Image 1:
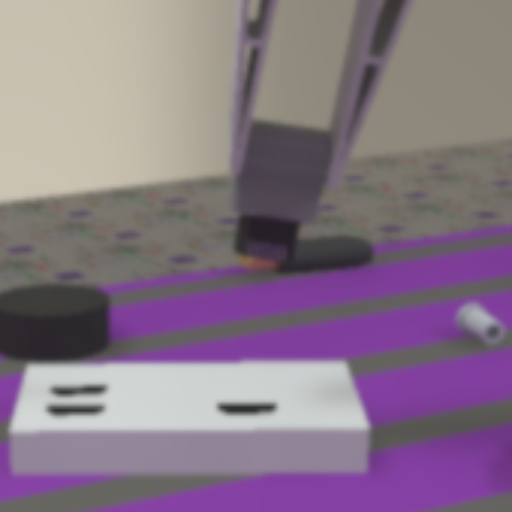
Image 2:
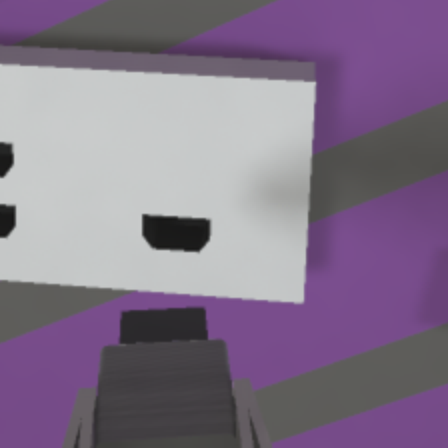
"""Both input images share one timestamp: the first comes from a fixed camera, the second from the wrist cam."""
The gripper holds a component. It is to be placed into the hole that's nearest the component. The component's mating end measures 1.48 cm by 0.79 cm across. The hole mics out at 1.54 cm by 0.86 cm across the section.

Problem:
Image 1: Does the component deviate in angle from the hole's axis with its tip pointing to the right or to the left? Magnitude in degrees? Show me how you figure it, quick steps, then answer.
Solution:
Tip at [263, 256]
30 mm back along its center line: [288, 130]
If it were straight, that would be at [267, 129]
The difference has a component of 21.5 px to the right
At about 4.27 px/mm, that's 21.5 / 4.27 = 5.0 mm
Its back end leans asin(5.0 / 30) = 10° that way, so its tip points to the left
Answer: Left, 10°
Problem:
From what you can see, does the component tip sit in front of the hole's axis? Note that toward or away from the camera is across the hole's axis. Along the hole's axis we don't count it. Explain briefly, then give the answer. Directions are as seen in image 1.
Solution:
Image 1: tip at [263, 256], hole at [247, 408]
Image 2: tip at [163, 327], hole at [175, 233]
Let g be the gap along the axis, d the offset away from image 1's camera, and s the offset to the right in image 1
s ≈ 2.8 mm
In image 1 it looks 37.2 mm out along the axis: 0.94 g + 0.34 d = 37.2
In image 2 it looks 15.8 mm out along the axis: 0.54 g - 0.83 d - 0.12 s = 15.8
Solving: g = 37.7 mm, d = 5.1 mm
Answer: No
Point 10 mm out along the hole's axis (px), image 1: [248, 370]
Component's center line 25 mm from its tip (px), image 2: [165, 438]
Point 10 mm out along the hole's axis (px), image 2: [169, 259]
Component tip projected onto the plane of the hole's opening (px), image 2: [190, 214]
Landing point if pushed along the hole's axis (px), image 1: [258, 402]
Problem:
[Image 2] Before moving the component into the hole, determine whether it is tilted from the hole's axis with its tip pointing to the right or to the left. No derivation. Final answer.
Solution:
Left
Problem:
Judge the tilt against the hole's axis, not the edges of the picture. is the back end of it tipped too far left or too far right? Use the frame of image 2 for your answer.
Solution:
right
